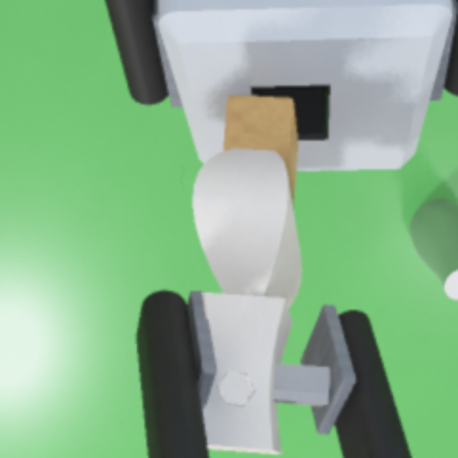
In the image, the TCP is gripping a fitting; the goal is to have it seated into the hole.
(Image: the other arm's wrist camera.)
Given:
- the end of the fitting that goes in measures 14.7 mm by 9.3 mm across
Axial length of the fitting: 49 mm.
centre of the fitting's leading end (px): (265, 118)
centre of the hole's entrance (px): (291, 115)
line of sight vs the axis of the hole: 63.5 degrees
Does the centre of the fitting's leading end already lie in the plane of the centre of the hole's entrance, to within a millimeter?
yes
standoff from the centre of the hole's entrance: 0.9 mm
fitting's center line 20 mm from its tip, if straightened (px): (267, 253)
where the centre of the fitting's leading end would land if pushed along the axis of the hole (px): (265, 112)
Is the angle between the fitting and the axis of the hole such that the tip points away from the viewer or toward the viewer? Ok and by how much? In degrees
3.5 degrees toward
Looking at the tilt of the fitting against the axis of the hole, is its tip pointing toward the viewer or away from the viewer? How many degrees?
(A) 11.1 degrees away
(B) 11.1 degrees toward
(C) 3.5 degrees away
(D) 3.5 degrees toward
D
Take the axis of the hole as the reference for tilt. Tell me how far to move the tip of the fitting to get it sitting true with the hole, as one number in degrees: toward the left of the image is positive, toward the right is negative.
5.5°
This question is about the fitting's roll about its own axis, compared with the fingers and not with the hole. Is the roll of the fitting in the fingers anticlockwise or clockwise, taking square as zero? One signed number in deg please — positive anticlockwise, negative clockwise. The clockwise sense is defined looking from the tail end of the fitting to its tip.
22.4
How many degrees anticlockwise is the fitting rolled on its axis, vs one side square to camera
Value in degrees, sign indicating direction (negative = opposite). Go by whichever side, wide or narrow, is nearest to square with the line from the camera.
7.0
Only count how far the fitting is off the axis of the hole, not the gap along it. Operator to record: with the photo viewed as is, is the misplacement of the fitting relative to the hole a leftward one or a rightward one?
Leftward
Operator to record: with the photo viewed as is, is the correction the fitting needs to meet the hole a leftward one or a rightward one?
Rightward
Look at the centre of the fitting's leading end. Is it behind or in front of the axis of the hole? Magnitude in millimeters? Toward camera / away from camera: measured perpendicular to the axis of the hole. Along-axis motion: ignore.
1.0 mm in front
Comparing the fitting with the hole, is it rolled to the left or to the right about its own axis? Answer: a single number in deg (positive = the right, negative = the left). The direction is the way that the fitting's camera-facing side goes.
-1.7
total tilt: 6.5 degrees
